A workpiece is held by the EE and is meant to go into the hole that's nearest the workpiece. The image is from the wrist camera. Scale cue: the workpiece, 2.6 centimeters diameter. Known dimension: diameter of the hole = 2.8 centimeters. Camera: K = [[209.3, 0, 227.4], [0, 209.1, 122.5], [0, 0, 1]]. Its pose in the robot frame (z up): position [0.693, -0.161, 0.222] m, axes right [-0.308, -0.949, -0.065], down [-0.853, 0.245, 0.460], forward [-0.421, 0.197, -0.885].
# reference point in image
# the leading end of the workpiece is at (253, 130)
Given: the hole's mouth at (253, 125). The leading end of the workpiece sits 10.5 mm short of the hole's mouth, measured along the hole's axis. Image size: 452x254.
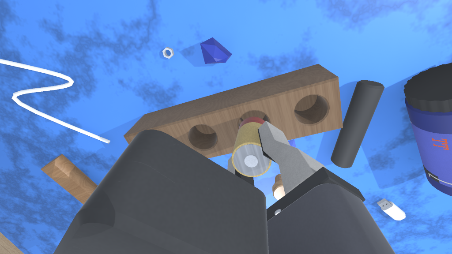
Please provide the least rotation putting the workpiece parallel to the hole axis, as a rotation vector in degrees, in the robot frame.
[3, -8, 0]

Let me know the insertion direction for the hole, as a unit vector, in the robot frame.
[0.00, 0.00, -1.00]

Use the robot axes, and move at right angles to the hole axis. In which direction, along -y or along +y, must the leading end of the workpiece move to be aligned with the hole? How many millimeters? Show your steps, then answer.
Move right ≈ 0.6 mm, along [-0.17, -0.98, 0.00]
Move farther from the camera ≈ 0.1 mm, along [-0.98, 0.17, 0.00]
y: 0.6 × -0.98 + 0.1 × 0.17 = -0.6 mm
=> 0.6 mm -y

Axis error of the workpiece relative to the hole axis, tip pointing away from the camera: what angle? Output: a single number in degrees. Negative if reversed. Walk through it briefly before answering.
If it were straight, the workpiece would be seen about 30° from end-on
It's seen about 23° from end-on
Its back end leans 30 - 23 = 7° closer to the camera, so its tip points farther from the camera
=> 7
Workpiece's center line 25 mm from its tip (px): (252, 143)
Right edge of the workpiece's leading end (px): (268, 129)
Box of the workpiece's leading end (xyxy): [238, 116, 268, 144]
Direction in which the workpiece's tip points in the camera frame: [0.15, -0.35, 0.92]
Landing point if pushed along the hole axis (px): (253, 125)
